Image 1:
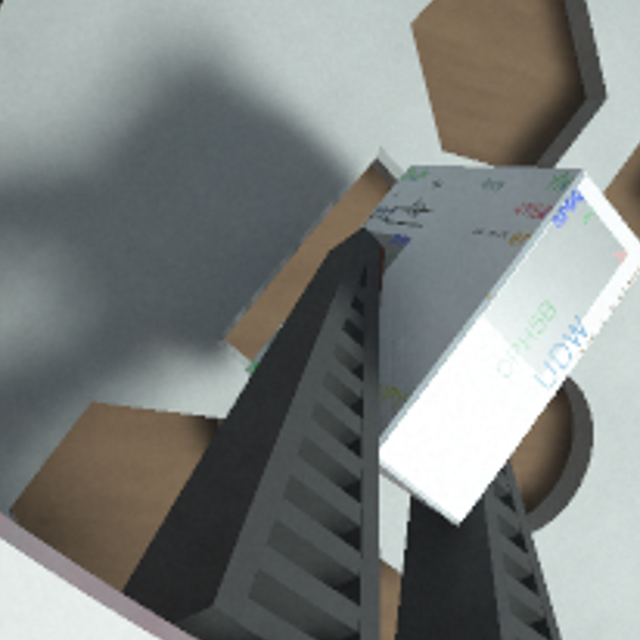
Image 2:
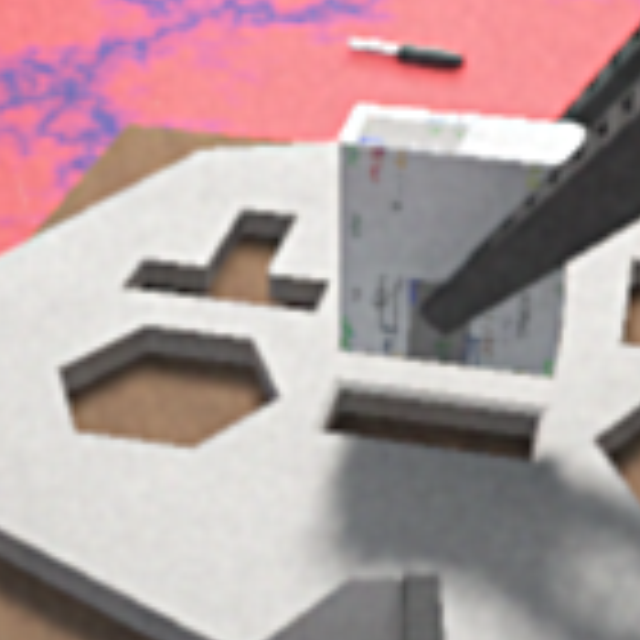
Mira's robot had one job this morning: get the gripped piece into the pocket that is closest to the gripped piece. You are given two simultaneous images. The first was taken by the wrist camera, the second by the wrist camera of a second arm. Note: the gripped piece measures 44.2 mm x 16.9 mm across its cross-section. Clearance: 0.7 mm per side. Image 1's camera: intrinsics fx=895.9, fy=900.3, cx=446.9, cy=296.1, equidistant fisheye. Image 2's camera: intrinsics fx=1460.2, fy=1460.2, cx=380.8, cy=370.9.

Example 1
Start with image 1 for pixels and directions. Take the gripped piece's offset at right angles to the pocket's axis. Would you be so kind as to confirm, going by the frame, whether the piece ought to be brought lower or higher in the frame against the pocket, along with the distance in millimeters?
Higher, 2 mm
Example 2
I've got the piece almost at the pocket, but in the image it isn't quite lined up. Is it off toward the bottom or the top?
bottom
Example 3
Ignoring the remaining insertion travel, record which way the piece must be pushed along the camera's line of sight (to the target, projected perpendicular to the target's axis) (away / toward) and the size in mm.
Away, 4 mm
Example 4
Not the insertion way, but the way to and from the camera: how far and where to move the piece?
4 mm farther from the camera
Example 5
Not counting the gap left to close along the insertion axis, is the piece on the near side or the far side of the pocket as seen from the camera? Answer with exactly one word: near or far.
near
